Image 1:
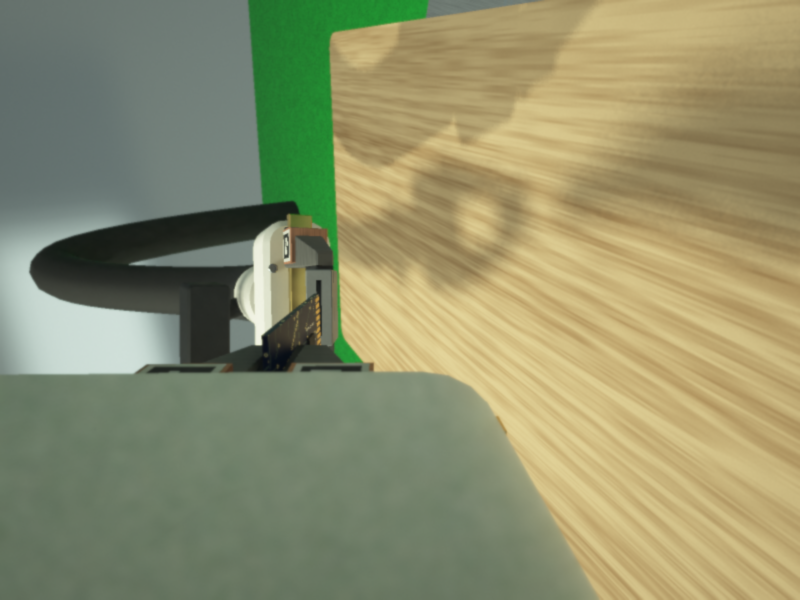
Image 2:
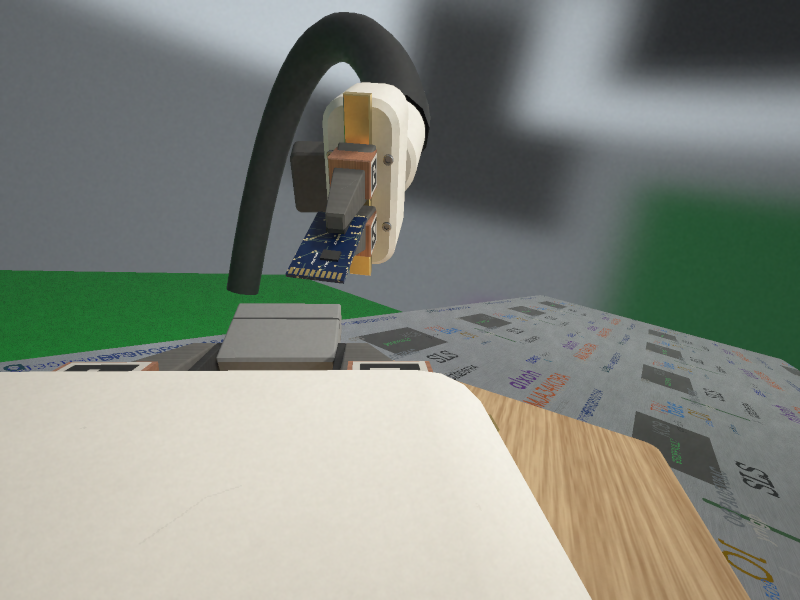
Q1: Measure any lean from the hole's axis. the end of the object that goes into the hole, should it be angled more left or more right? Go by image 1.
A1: left
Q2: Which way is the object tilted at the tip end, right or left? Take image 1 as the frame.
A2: Right
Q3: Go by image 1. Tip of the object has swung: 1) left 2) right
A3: 2
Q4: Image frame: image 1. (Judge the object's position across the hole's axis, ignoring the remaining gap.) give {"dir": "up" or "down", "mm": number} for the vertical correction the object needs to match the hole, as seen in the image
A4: {"dir": "up", "mm": 3.9}
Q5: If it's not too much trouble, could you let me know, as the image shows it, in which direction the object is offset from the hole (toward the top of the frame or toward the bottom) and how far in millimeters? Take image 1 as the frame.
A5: Toward the bottom of the frame, 3.9 mm
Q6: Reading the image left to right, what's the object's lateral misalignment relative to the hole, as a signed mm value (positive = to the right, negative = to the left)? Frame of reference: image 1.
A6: +2.9 mm
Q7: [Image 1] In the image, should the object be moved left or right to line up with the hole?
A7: Left
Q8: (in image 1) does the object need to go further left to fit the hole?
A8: yes
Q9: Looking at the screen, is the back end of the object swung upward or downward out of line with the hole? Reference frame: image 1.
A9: downward
